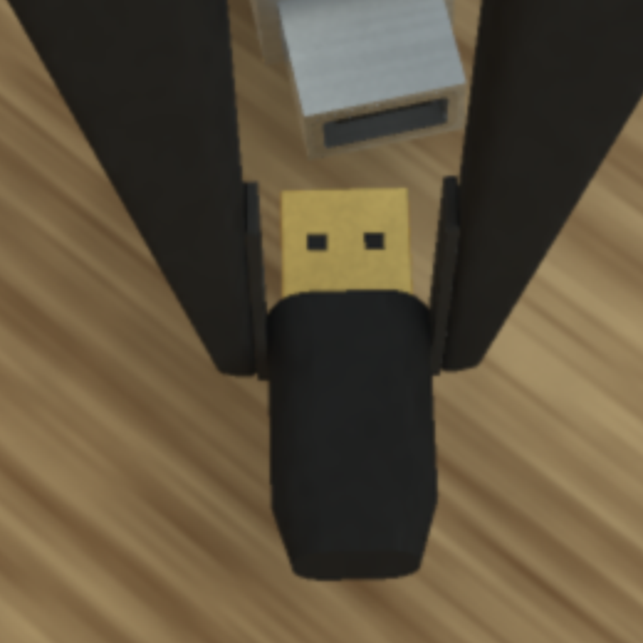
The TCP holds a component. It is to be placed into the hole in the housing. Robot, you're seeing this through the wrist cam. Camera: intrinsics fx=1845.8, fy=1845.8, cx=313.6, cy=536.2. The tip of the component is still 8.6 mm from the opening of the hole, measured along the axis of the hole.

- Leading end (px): (343, 199)
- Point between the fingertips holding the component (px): (348, 355)
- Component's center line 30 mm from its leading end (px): (354, 495)
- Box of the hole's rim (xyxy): [322, 96, 448, 148]
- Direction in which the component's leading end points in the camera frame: [-0.02, -0.94, 0.33]
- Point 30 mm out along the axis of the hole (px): (455, 400)
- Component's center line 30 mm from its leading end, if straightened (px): (413, 490)
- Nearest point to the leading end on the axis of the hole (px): (405, 199)
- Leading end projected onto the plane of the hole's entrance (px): (325, 121)

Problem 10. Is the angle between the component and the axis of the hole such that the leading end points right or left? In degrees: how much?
Right, 10°

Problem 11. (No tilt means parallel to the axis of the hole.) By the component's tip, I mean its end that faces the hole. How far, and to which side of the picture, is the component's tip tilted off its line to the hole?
10° to the right

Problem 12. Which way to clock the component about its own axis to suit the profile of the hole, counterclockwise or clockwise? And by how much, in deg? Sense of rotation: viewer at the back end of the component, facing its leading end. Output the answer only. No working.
Counterclockwise, 2°

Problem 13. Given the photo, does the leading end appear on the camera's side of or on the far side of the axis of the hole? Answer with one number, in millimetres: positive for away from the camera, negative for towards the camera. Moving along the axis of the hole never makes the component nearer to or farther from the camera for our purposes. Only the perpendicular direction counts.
-3

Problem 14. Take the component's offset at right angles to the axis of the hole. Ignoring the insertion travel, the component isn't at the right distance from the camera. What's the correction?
Move it farther from the camera.

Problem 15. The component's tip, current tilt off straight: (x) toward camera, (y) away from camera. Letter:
y

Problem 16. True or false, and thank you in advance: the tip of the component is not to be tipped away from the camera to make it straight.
True
